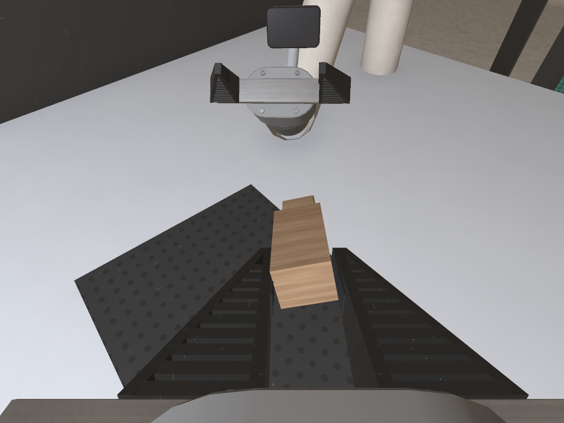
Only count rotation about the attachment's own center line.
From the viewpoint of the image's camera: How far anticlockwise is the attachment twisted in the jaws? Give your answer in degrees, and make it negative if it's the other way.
13
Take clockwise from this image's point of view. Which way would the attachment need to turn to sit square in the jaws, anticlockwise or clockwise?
clockwise
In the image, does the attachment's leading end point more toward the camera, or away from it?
away
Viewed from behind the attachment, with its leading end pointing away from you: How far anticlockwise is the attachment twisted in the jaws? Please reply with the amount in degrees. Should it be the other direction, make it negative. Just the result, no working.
13
